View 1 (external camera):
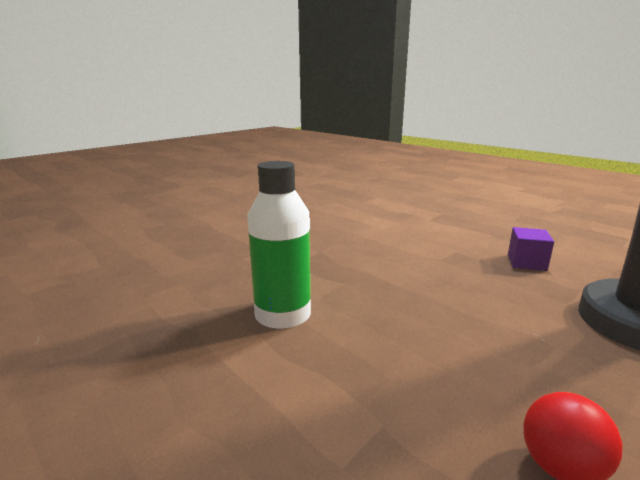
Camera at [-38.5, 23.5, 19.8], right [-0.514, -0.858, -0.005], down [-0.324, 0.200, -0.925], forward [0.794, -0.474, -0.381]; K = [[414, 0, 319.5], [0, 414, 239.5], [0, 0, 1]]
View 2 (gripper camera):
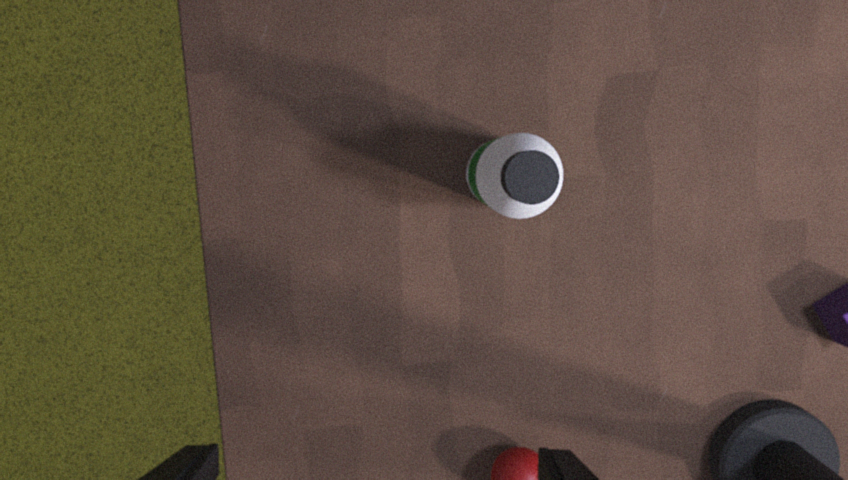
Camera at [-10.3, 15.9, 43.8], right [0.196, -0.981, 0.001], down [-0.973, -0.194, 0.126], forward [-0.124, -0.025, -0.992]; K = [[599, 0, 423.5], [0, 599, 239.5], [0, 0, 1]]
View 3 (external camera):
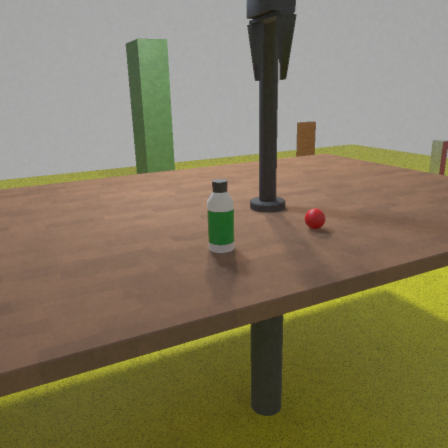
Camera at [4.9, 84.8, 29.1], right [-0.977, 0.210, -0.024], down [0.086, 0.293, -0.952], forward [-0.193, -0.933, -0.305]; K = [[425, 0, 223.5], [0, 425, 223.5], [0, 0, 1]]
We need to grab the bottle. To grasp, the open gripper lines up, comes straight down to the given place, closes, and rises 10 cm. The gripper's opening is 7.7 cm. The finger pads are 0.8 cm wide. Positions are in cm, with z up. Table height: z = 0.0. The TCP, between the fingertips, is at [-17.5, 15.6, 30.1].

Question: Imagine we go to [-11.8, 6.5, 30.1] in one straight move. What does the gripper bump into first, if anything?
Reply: Nothing
